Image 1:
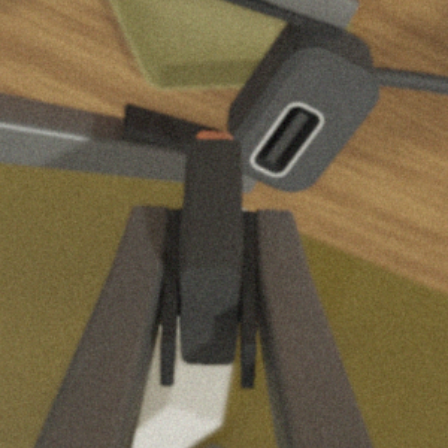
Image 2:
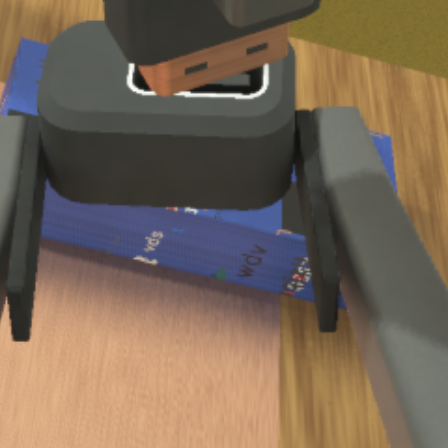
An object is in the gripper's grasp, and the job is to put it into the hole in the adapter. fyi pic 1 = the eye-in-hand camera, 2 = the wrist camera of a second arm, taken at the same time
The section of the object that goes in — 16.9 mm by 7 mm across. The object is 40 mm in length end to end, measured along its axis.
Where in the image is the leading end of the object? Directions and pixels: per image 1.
(213, 168)
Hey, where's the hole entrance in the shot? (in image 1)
(286, 140)
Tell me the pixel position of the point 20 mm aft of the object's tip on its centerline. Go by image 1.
(211, 235)
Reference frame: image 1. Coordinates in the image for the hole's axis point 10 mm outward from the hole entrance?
(288, 168)
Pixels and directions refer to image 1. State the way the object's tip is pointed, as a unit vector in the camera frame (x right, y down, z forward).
[0.01, -0.53, 0.85]
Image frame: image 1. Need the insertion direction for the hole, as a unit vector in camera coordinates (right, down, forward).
[0.01, -0.53, 0.85]
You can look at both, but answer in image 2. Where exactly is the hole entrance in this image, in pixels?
(198, 73)
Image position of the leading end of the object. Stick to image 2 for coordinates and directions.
(213, 59)
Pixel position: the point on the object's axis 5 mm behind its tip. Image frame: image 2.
(213, 26)
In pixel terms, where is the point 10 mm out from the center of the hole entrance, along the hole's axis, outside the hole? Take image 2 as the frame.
(196, 16)
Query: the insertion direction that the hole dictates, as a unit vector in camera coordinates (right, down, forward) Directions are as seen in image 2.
[0.02, 0.77, 0.64]
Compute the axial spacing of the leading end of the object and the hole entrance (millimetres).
16.8
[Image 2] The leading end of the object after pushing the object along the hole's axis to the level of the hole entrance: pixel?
(215, 159)
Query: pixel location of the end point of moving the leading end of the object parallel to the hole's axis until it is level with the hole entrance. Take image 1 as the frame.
(215, 120)
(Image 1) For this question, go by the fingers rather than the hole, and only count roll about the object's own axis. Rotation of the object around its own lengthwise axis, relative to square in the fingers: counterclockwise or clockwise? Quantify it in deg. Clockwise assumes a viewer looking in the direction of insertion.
0°
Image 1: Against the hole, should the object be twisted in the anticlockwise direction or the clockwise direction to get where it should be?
clockwise
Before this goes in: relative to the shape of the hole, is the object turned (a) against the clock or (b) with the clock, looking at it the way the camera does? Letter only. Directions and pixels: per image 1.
a
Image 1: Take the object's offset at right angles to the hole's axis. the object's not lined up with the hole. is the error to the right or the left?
to the left
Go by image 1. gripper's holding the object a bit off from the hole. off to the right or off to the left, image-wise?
to the left
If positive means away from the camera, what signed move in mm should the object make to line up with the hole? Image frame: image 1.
+5.4 mm
